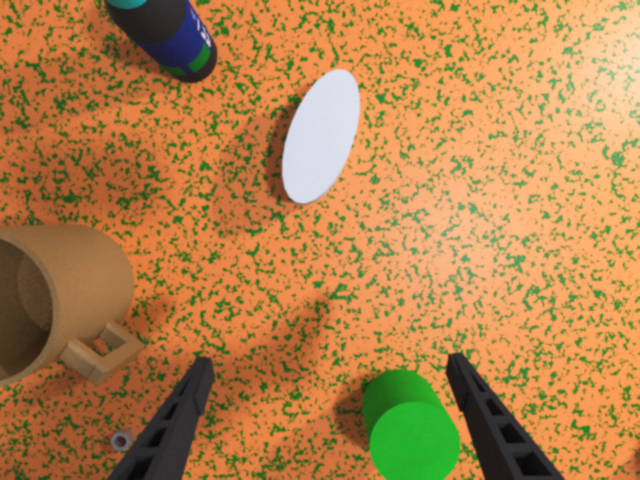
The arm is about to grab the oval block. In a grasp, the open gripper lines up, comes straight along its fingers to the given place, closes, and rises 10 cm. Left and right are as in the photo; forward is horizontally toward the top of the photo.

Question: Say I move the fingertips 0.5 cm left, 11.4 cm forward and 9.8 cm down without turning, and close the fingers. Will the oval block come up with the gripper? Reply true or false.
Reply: true

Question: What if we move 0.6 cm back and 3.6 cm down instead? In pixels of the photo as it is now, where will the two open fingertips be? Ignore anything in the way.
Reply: (235, 348) and (423, 346)

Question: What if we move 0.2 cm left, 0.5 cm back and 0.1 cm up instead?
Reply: (207, 379) and (440, 375)
